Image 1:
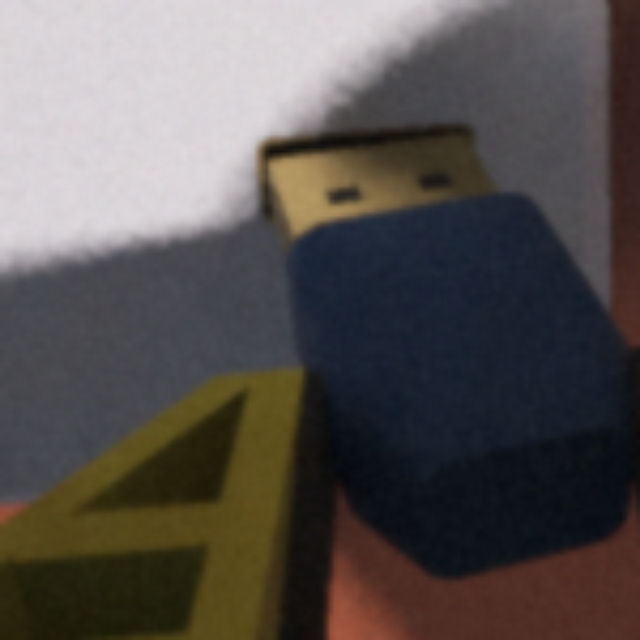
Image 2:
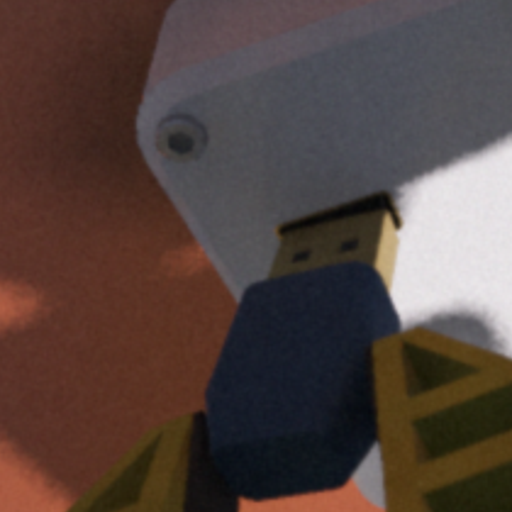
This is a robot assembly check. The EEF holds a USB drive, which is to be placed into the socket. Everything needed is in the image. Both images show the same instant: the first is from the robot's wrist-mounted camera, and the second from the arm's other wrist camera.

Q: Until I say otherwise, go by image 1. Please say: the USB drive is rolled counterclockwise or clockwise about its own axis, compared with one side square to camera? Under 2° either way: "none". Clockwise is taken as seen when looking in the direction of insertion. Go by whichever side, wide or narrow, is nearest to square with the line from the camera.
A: Clockwise
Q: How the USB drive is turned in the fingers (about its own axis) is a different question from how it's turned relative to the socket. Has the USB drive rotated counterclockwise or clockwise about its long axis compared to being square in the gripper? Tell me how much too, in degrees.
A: Clockwise, 1°
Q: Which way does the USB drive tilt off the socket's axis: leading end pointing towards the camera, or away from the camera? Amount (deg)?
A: Towards, 7°
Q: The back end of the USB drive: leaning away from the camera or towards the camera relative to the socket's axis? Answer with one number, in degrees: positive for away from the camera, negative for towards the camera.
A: 7
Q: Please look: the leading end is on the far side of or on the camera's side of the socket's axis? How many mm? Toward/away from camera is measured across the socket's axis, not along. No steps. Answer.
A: 0 mm
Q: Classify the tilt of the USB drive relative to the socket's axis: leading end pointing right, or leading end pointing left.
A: Left
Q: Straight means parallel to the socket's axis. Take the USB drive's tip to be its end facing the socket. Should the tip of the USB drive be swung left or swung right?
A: It should be swung right.
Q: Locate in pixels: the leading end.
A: [370, 176]
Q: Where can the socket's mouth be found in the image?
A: [369, 173]
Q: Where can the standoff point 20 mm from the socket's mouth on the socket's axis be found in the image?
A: [392, 322]
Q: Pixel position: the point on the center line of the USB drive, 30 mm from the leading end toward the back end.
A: [516, 479]
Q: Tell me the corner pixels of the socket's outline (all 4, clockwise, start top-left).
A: [260, 143], [469, 127], [473, 202], [268, 220]
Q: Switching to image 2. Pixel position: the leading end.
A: [341, 236]
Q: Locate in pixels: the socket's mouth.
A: [340, 227]
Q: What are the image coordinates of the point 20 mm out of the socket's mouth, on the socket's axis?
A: [348, 361]
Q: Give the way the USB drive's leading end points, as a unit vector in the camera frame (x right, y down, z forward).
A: [0.06, -0.60, 0.80]
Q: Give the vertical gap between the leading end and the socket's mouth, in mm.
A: 1 mm
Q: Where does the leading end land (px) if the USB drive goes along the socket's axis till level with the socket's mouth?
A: [341, 229]
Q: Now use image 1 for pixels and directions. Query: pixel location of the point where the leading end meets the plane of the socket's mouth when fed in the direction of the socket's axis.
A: [369, 169]
